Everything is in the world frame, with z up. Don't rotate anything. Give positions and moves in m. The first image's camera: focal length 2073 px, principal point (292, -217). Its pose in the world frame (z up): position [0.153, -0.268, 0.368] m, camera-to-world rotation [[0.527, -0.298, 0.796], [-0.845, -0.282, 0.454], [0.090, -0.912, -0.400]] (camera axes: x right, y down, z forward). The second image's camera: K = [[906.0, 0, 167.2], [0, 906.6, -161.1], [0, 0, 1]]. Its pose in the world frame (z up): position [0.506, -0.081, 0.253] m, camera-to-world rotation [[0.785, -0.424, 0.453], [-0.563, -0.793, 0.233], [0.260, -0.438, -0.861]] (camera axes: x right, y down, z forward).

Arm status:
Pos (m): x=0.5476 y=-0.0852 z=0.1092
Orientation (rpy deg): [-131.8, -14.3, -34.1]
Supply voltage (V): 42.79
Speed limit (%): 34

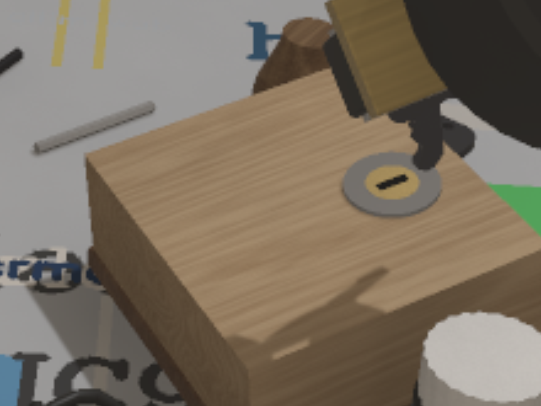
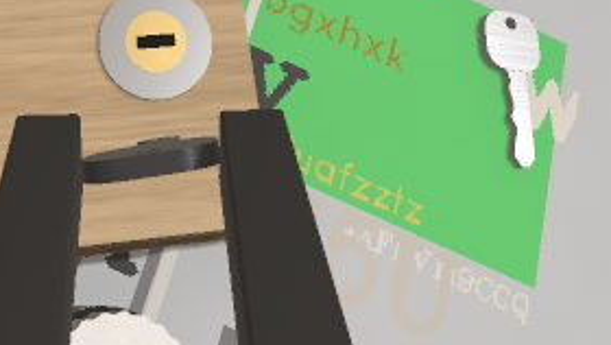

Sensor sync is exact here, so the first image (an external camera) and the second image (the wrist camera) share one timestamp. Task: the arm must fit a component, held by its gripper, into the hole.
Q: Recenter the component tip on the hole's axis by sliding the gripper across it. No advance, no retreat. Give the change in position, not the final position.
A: x=0.0167 y=0.0202 z=0.0007

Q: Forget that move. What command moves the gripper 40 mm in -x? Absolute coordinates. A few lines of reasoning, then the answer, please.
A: Now at x=0.5476 y=-0.0852 z=0.1092
Move by x=-0.0400 y=0.0000 z=0.0000
x: 0.5476 - 0.0400 = 0.5076
y: -0.0852 + 0.0000 = -0.0852
z: 0.1092 + 0.0000 = 0.1092
So: x=0.5076 y=-0.0852 z=0.1092
